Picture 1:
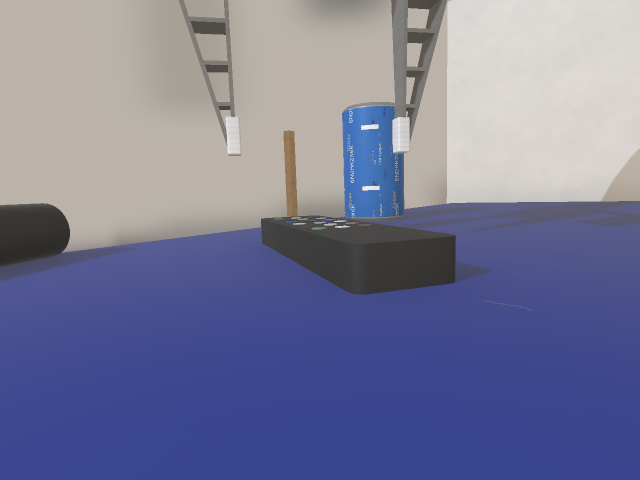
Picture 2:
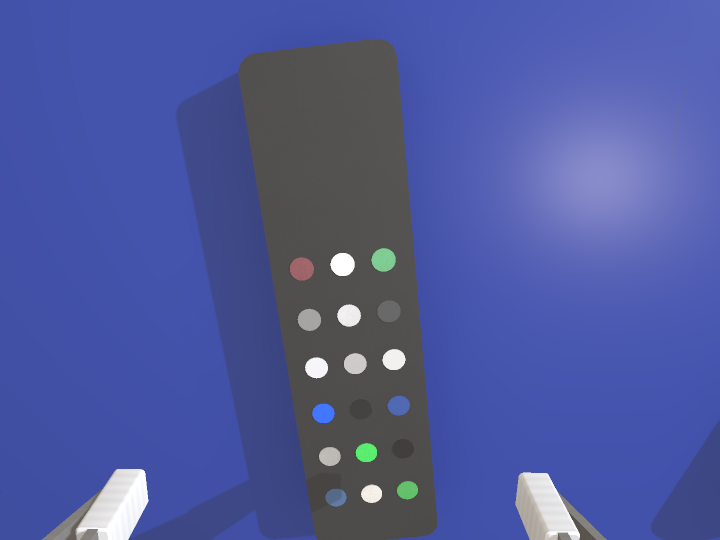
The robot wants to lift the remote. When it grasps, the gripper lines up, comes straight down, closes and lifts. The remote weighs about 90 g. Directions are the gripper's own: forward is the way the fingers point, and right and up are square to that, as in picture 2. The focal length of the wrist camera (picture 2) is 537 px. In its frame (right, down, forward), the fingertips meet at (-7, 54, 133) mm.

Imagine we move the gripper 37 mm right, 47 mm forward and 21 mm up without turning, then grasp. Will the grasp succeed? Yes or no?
No

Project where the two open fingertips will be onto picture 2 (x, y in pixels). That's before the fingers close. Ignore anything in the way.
(313, 331) and (596, 334)

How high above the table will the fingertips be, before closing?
8 mm
